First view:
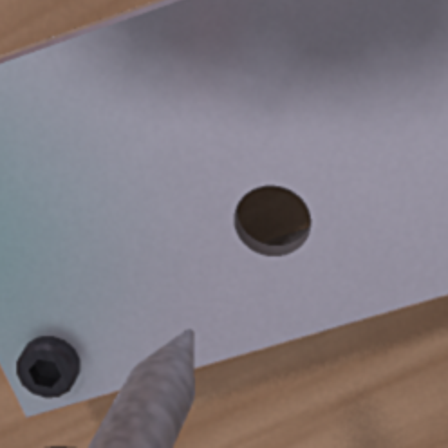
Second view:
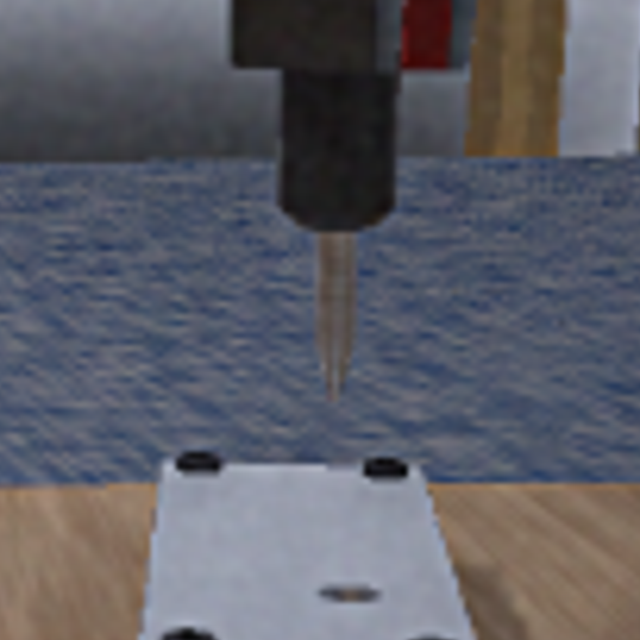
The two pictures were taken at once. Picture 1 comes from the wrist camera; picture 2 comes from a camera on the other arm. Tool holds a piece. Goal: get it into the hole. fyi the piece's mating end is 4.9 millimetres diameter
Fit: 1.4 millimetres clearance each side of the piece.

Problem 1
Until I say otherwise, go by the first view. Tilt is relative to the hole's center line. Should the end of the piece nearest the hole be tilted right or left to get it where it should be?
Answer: left

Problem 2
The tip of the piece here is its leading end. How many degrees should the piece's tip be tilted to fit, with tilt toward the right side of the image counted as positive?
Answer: -5°

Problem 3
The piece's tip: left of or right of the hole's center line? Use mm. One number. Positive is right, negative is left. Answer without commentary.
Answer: -4

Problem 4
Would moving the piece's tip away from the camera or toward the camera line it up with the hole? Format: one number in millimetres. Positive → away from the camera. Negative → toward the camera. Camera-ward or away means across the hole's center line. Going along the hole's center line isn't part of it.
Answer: 1
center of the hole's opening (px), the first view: (272,221)
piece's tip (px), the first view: (189,332)
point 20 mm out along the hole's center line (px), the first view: (245,335)
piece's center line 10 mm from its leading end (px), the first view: (148,413)
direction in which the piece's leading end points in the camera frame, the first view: [0.17, -0.26, 0.95]
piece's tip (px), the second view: (334,402)
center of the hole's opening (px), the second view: (350,593)
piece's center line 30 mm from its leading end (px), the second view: (338,135)
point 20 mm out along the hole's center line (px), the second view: (359,424)
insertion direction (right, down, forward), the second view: [-0.01, 0.96, 0.28]
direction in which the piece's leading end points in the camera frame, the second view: [0.04, 0.93, 0.36]
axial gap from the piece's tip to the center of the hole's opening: 23 mm
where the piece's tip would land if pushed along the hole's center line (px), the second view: (324,599)
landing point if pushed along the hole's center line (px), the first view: (232,201)

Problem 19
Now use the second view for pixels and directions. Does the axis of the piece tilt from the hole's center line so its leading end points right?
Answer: yes
